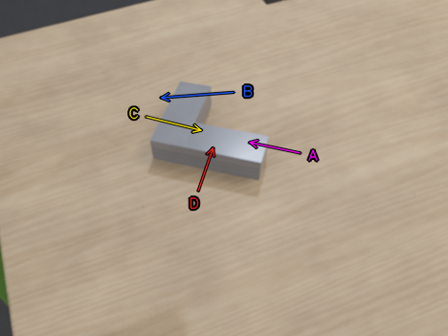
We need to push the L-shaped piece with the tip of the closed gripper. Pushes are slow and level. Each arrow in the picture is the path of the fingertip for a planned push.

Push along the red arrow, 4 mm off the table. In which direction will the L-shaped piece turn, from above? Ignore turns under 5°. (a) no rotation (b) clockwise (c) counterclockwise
c

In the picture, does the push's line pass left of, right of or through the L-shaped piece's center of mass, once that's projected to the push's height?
Right of it

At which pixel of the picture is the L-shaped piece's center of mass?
(201, 134)

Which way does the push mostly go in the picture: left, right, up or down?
up

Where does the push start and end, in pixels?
From (198, 190) to (212, 148)
